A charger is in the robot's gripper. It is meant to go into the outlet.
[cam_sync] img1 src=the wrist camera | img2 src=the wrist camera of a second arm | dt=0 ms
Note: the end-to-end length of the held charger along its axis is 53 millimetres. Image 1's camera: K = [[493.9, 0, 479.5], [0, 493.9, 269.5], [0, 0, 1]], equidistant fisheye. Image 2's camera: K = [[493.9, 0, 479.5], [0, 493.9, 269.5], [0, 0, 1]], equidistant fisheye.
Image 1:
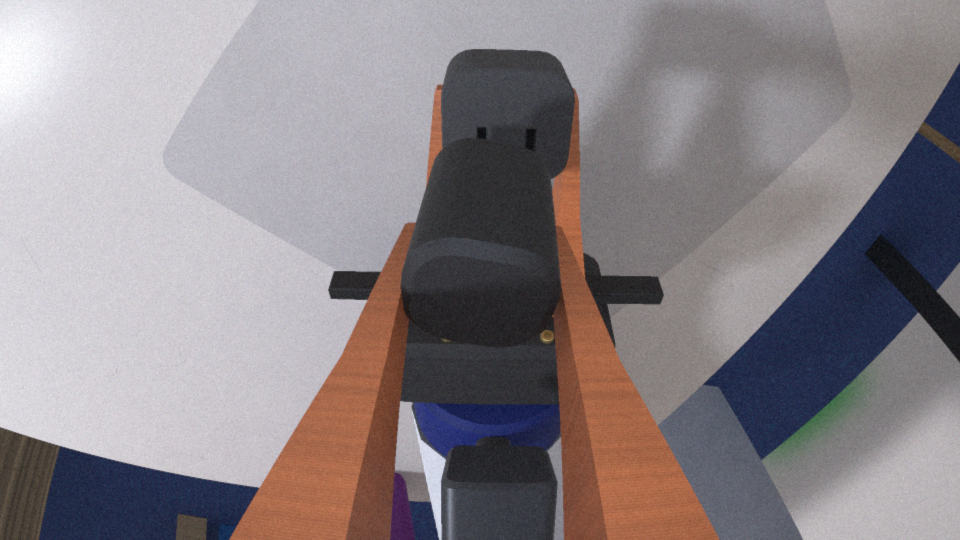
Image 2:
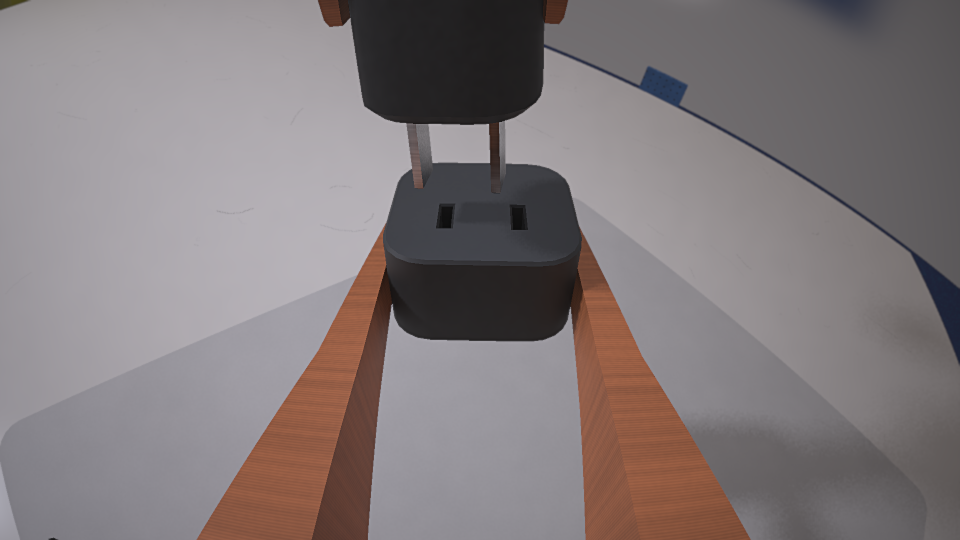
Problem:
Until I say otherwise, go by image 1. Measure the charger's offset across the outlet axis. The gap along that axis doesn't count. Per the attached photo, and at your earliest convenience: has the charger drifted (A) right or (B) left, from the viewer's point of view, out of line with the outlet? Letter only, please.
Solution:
B

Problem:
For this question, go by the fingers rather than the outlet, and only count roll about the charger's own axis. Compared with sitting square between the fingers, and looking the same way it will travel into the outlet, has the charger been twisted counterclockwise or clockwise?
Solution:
clockwise

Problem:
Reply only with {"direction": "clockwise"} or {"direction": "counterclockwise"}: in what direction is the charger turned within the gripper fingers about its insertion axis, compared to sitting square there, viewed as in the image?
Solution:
{"direction": "clockwise"}

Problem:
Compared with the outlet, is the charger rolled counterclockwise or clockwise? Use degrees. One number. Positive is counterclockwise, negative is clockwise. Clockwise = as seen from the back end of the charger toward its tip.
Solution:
-9

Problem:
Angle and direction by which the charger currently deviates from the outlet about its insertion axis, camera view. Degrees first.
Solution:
9° clockwise

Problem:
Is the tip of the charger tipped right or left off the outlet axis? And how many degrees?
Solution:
3° right

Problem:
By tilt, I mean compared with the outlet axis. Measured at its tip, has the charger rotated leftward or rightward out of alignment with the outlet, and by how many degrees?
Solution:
Rightward, 3°

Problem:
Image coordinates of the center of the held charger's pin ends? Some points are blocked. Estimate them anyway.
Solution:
[492, 153]

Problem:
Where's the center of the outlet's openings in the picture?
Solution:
[506, 140]

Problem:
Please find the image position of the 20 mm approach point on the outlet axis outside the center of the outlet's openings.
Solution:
[508, 179]

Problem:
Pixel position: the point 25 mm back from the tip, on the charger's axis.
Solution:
[487, 208]

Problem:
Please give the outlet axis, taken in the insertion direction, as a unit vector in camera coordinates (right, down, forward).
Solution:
[0.01, -0.66, 0.75]

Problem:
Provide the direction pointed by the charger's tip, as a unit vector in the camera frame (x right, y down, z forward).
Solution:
[0.06, -0.65, 0.75]

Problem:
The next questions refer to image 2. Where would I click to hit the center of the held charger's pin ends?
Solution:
[460, 182]

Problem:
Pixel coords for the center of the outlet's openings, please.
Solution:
[482, 216]

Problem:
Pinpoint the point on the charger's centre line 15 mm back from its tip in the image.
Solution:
[455, 98]

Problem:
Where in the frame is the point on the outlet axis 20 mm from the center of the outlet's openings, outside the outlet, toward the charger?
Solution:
[484, 109]

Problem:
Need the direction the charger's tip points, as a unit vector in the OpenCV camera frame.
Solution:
[0.04, 0.75, 0.66]

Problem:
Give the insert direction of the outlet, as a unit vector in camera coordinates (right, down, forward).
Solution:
[-0.01, 0.75, 0.66]

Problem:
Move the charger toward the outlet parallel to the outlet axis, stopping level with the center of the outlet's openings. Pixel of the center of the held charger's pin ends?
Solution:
[461, 216]

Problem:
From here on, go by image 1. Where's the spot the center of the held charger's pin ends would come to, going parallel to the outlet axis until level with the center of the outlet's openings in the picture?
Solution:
[492, 141]

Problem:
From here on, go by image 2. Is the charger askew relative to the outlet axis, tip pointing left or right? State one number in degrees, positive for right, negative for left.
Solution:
3

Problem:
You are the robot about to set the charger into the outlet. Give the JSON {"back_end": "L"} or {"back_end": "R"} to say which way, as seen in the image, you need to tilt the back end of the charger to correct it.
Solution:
{"back_end": "R"}

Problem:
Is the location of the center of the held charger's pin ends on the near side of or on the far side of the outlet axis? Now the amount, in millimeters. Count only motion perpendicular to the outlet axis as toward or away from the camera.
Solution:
0.0 mm

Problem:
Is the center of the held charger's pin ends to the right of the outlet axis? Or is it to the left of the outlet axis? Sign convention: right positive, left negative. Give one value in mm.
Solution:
-3.6

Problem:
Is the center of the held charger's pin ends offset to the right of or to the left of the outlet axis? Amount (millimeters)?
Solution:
3.6 mm left
